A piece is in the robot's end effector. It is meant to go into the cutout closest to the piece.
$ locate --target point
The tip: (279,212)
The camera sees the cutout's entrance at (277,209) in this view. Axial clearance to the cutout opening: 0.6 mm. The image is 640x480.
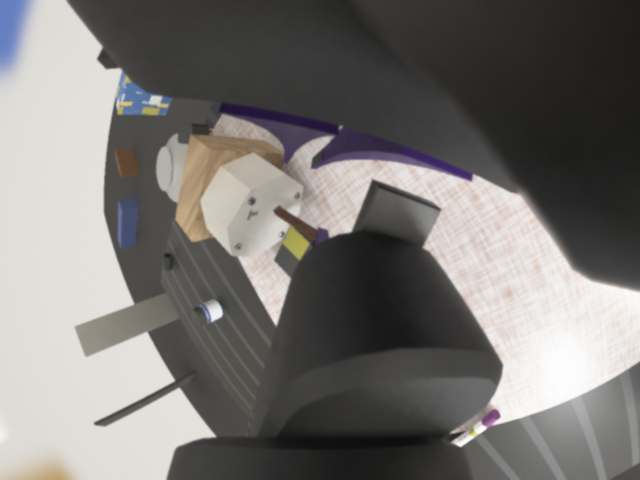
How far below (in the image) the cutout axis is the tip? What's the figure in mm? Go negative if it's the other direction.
1
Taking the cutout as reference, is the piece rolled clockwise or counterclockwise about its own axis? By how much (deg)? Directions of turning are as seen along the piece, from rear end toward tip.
Unclear from this view: somewhere between 8° clockwise and 30° counterclockwise. I'd look again from closer, or from another side.
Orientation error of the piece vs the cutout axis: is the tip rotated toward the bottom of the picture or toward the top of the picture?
Down
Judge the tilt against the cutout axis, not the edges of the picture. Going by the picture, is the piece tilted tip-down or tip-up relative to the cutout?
tip-down
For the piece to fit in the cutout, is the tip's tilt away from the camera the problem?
Yes
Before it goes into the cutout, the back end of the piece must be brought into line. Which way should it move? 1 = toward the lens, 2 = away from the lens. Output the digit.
2
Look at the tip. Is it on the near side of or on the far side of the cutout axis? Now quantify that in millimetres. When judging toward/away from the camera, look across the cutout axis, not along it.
Far side, 3 mm
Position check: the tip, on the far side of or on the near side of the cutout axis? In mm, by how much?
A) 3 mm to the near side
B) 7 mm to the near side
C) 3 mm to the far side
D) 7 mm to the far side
C
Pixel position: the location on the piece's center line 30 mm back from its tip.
(309,230)
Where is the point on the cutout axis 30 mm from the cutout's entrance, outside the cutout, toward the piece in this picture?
(306,232)
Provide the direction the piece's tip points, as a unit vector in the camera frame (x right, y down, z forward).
[-0.76, -0.49, 0.43]
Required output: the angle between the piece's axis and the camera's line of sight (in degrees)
53°
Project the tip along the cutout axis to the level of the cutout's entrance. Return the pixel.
(279,211)
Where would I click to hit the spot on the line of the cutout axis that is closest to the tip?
(278,210)
